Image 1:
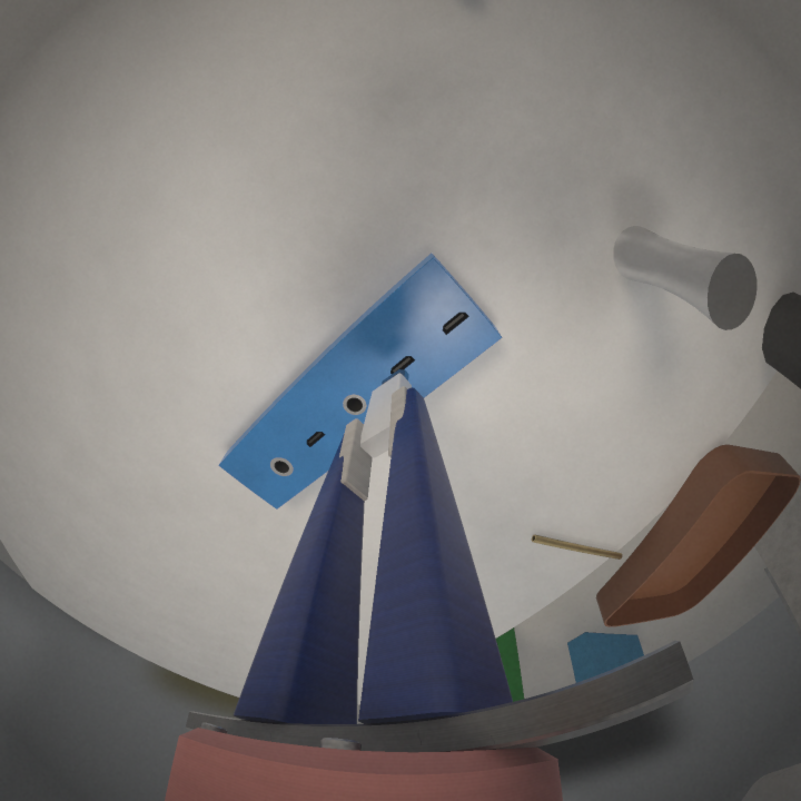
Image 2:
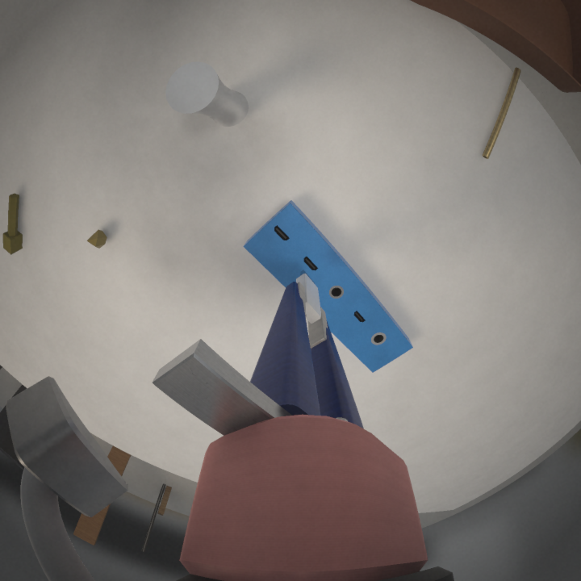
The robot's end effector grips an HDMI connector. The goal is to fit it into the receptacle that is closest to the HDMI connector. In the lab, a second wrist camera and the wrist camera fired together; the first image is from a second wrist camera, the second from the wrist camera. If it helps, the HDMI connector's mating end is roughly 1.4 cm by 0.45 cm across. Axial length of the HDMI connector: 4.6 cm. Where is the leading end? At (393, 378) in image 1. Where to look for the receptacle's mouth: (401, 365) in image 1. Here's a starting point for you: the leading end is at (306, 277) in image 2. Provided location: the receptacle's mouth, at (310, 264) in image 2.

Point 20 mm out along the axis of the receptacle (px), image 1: (400, 384)
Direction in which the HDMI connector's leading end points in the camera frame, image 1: [0.07, -0.53, 0.84]
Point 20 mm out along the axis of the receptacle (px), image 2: (310, 274)
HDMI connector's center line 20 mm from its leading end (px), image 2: (307, 291)
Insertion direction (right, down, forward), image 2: [0.05, -0.47, 0.88]
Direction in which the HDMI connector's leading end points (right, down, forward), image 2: [0.02, -0.51, 0.86]
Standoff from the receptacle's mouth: 20.1 mm
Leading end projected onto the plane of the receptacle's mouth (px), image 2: (306, 267)
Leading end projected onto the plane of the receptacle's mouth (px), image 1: (395, 360)
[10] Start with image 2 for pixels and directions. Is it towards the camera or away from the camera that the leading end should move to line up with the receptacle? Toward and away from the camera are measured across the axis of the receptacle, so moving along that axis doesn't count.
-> Towards
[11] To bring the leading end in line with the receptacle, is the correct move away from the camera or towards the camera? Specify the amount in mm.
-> 2.7 mm towards
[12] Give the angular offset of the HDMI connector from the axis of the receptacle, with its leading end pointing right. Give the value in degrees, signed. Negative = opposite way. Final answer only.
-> -1.7
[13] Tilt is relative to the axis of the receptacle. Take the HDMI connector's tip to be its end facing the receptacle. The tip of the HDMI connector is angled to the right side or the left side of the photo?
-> It is angled to the left side.
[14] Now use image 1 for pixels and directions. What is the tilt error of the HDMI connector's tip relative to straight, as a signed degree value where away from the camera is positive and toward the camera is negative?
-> -2.0°
